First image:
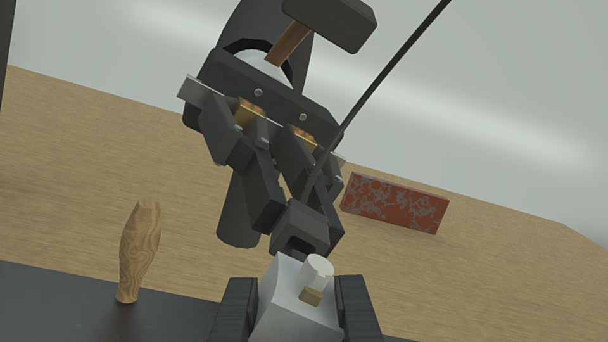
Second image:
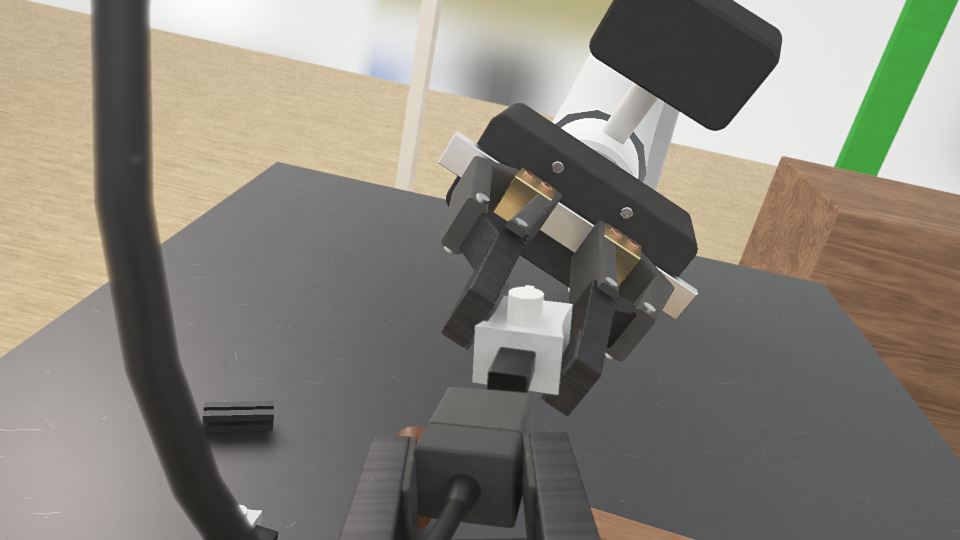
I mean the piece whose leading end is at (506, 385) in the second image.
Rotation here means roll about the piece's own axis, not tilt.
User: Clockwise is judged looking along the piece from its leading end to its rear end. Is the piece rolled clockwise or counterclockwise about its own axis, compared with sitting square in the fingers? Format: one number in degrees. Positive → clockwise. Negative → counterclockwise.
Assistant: -29.0
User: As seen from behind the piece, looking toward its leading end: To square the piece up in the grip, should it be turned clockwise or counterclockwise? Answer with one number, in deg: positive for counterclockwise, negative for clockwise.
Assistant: 29.0
